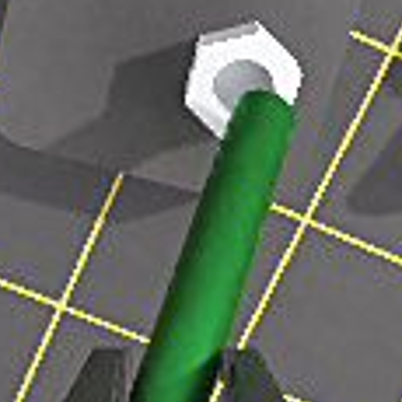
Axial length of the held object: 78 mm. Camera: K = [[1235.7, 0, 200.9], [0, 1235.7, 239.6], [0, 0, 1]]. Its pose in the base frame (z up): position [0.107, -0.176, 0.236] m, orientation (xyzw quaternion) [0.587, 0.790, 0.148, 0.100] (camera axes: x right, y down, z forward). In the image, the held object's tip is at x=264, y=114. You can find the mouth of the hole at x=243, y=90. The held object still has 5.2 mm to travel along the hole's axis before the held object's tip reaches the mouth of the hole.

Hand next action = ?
Tilt the held object's tail end 15.3 degrees right and 26.2 degrees up in the image, pivoting on its tip. Move the held object 3 mm left and 3 mm up in the image. Then push it straight in.

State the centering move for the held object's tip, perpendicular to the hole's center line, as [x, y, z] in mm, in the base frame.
[-1.8, -4.0, 0.0]

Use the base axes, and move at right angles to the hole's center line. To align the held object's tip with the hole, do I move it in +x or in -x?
-x

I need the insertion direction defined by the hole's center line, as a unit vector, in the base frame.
[0.00, 0.00, -1.00]

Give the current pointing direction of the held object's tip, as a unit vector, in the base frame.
[-0.50, 0.12, -0.86]

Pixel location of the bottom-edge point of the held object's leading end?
x=267, y=139

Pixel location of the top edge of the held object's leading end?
x=261, y=89

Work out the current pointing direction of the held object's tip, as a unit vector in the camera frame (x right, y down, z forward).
[0.25, -0.72, 0.65]

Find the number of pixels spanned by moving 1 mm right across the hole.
5.8

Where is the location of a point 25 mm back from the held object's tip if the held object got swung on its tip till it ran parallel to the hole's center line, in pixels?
x=275, y=157

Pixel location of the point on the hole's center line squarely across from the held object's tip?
x=244, y=97

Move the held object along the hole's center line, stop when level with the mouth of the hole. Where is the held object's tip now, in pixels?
x=262, y=107
